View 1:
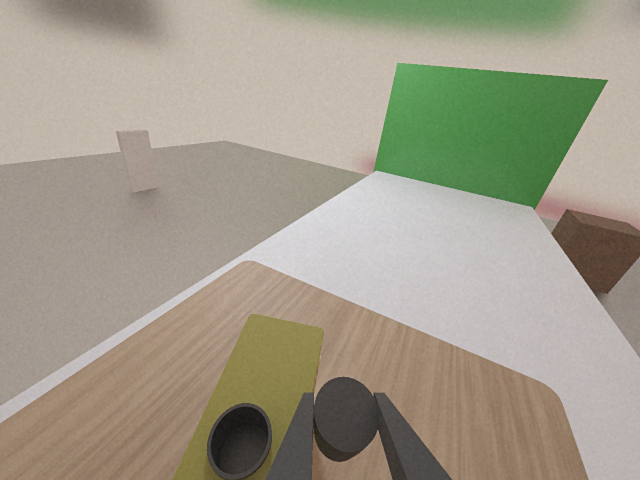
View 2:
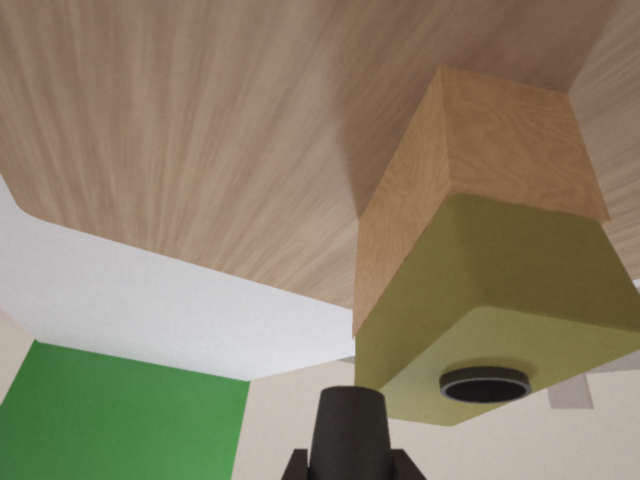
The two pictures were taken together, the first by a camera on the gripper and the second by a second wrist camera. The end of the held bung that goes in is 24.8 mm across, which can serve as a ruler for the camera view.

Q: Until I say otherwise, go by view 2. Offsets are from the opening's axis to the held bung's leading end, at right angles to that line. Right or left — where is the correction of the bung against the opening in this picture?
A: Right
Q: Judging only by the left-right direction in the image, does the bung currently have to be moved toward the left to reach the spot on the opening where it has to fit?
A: No
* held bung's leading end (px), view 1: (337,431)
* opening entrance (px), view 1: (240,437)
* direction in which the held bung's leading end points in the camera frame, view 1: [-0.09, 0.78, 0.62]
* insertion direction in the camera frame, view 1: [-0.09, 0.78, 0.62]
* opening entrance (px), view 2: (484,392)
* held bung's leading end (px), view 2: (352,395)
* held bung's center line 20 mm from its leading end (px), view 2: (350,463)
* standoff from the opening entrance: 4.7 mm
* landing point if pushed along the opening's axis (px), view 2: (352,381)
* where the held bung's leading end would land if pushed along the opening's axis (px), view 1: (336,434)
